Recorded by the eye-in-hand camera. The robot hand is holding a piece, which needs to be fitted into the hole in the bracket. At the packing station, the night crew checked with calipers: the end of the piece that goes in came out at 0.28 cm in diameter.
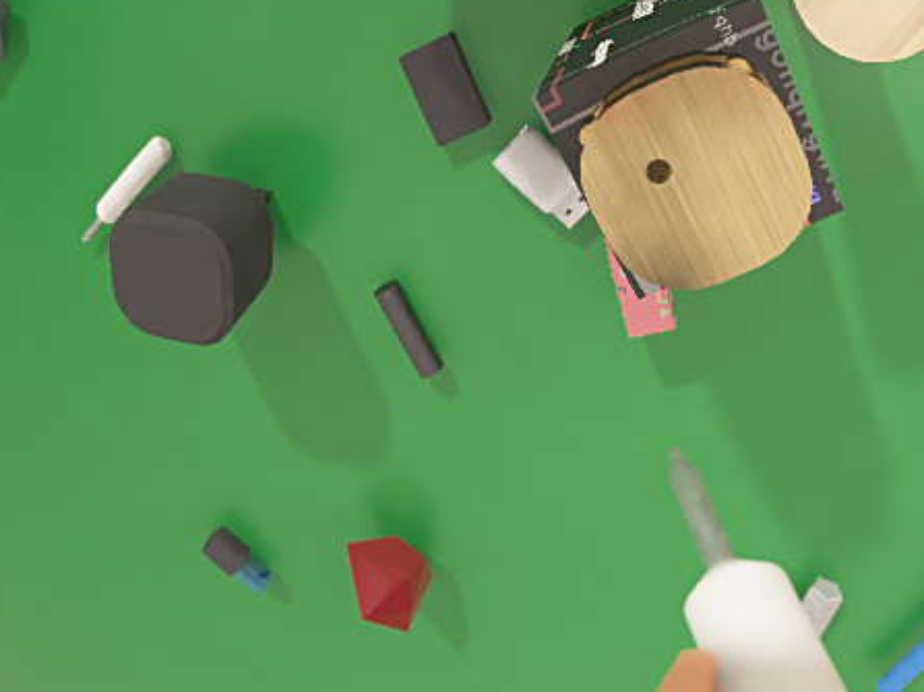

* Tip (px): x=671, y=447
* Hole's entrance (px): x=658, y=171
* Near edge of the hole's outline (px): x=658, y=158
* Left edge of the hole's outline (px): x=645, y=172
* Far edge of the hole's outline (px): x=659, y=183
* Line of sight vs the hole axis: 18°
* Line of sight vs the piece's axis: 47°
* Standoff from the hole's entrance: 77 mm
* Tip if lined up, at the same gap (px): x=672, y=417
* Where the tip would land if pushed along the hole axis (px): x=657, y=190
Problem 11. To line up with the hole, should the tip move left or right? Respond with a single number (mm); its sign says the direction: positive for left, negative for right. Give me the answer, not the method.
0
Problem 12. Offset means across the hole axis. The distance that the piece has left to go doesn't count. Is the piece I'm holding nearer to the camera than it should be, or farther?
It's farther than it should be.
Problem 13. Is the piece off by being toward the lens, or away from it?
Away from the lens, 4 mm.
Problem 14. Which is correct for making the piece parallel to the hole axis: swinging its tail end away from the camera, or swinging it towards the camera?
Towards
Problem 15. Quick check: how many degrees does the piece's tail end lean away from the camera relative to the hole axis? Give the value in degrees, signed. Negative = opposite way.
+9
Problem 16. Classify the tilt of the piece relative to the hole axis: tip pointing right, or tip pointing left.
Left
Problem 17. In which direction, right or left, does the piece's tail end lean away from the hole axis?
Right
